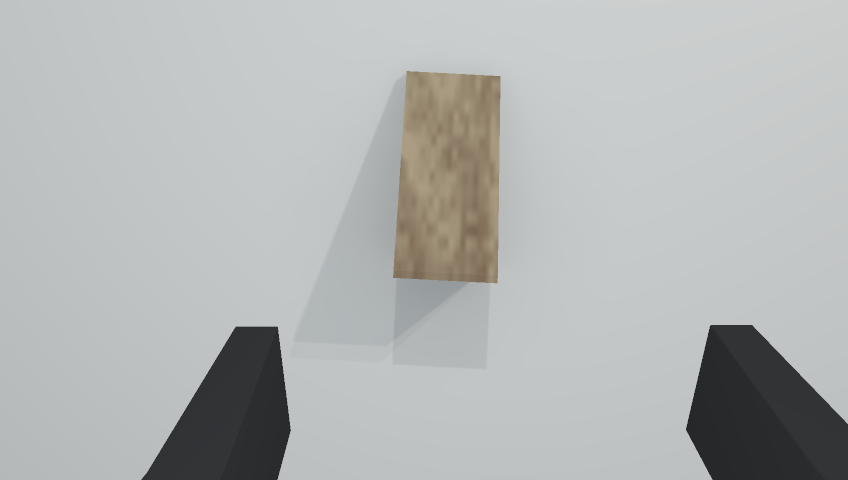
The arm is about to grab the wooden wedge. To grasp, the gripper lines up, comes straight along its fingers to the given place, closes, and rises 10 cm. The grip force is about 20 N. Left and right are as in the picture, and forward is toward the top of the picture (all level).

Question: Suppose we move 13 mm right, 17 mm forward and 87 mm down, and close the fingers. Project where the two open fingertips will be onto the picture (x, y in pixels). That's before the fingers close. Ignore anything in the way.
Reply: (395, 224) and (613, 223)

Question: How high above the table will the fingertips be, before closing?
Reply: 11 mm

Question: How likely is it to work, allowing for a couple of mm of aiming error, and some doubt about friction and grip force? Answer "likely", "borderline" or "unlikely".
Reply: borderline
